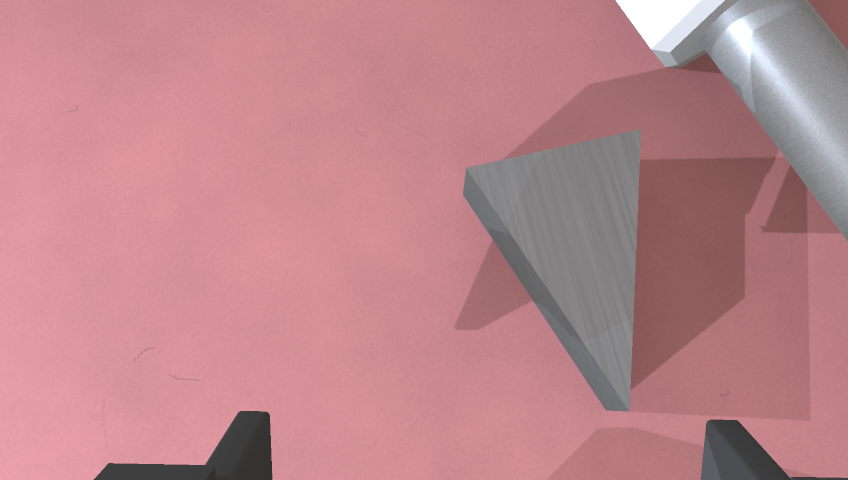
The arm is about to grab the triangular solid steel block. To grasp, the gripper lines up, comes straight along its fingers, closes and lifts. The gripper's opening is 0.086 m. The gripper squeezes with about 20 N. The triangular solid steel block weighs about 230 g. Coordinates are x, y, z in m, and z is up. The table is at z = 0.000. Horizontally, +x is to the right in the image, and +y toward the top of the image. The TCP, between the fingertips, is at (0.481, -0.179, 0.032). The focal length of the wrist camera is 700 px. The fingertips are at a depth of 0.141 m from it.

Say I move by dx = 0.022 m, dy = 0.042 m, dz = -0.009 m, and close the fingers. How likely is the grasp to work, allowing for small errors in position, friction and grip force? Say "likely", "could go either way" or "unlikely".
unlikely
